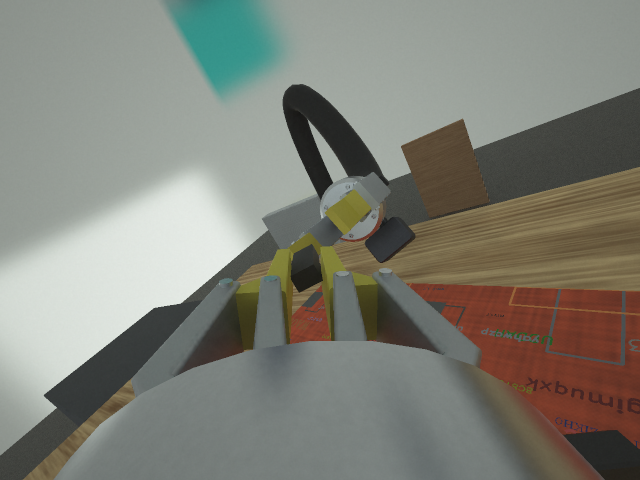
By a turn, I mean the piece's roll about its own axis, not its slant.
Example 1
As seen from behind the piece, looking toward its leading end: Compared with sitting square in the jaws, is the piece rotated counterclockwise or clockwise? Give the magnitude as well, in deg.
counterclockwise, 25°
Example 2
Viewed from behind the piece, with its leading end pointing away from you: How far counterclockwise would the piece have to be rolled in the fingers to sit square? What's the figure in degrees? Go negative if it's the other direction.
-25
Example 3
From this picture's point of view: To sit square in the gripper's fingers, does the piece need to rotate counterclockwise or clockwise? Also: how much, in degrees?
clockwise, 25°
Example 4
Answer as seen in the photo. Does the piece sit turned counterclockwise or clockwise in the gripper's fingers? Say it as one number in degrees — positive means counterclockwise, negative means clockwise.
25
